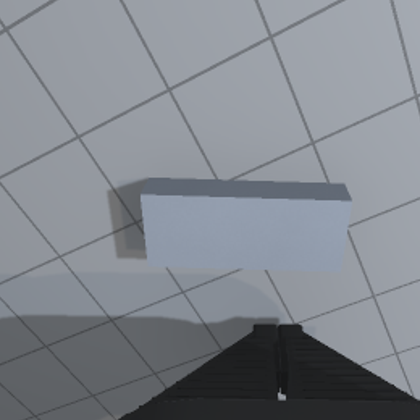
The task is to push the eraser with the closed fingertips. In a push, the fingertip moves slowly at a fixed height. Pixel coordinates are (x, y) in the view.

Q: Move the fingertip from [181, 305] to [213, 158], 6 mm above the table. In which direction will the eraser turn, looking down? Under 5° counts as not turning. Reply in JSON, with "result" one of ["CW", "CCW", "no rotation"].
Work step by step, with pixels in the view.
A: In the view, it goes mostly up.
The center of mass is at [245, 225].
The push's line passes left of the center of mass.
Pushing up, left of the center of mass, turns it clockwise.
Answer: {"result": "CW"}
